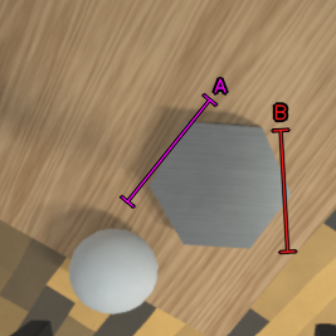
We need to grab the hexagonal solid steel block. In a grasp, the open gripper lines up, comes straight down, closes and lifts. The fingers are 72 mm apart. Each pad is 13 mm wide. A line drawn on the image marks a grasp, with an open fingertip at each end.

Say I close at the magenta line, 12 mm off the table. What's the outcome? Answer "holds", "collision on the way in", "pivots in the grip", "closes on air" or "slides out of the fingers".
slides out of the fingers
